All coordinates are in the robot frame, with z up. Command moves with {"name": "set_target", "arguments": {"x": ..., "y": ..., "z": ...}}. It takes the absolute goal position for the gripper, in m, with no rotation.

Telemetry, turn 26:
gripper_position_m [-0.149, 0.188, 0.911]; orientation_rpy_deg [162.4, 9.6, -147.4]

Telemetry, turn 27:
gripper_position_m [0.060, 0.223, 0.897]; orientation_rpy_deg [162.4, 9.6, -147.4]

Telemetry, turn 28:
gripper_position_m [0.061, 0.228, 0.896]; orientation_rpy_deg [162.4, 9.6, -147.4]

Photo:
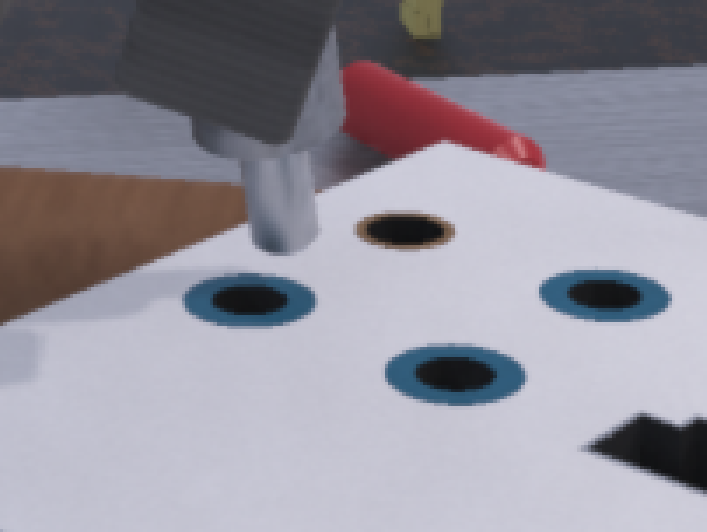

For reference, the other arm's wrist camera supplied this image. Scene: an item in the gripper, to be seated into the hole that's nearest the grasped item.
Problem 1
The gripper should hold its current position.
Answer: {"name": "set_target", "arguments": {"x": 0.061, "y": 0.228, "z": 0.896}}
